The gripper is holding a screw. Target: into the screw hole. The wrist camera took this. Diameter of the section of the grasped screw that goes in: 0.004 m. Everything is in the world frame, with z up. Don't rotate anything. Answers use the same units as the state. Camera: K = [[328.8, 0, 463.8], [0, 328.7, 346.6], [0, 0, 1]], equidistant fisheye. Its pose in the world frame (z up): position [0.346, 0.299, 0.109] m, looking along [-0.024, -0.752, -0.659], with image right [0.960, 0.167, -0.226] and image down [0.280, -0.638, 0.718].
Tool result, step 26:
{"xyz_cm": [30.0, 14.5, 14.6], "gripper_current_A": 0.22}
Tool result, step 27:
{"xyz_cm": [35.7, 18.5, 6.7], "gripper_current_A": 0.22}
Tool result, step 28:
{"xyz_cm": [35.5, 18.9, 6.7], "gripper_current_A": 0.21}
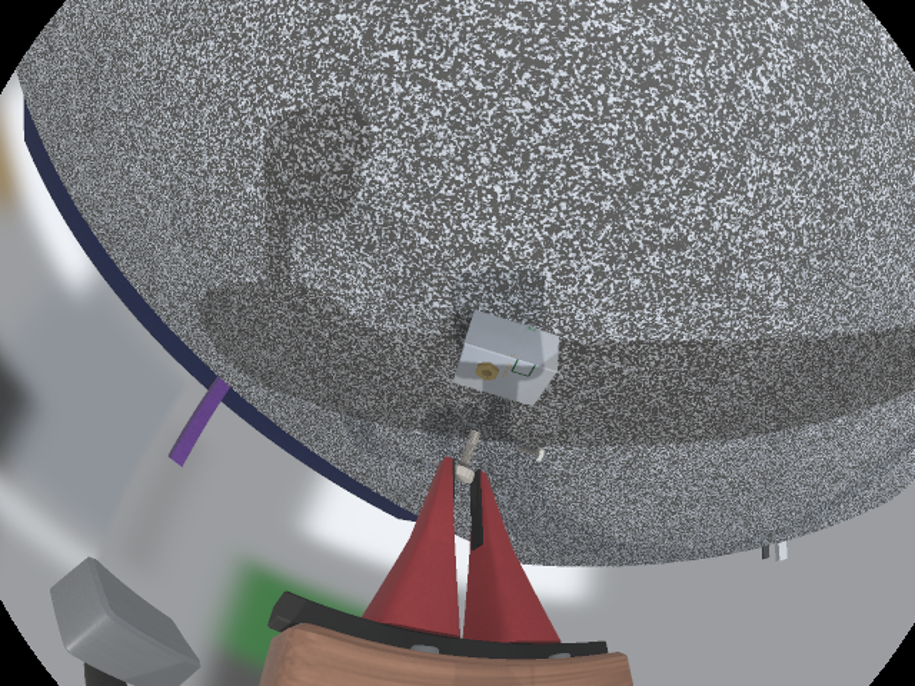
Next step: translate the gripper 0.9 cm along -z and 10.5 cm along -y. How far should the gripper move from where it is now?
[0.0, -10.5, -0.9]

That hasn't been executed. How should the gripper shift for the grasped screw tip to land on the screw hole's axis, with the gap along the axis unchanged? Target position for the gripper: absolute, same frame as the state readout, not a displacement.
[35.4, 18.8, 6.7]
